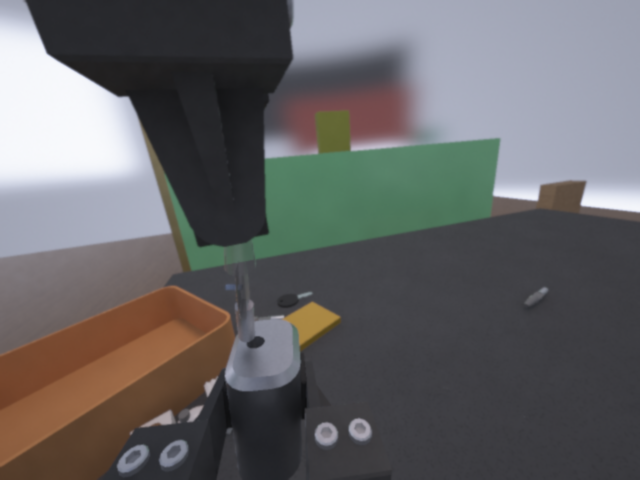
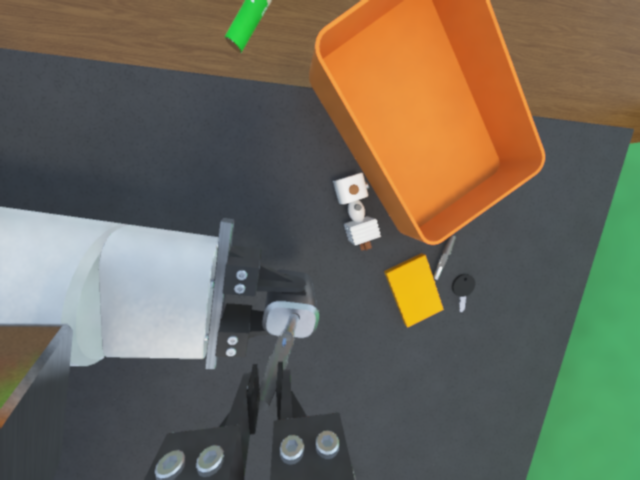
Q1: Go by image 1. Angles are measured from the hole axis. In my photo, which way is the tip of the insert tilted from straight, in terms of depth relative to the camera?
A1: Away from the camera
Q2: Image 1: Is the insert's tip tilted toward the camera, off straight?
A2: No.
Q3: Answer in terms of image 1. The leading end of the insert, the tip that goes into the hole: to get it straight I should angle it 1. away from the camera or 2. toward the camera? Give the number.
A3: 2
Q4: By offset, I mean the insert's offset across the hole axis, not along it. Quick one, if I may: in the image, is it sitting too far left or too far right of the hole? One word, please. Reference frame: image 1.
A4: left
